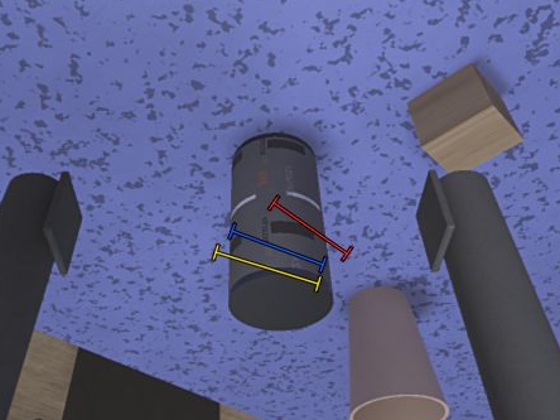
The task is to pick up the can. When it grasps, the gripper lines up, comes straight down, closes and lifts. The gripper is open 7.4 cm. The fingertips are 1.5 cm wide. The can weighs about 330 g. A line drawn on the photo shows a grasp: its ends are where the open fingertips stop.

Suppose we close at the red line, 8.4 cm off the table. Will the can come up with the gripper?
No.
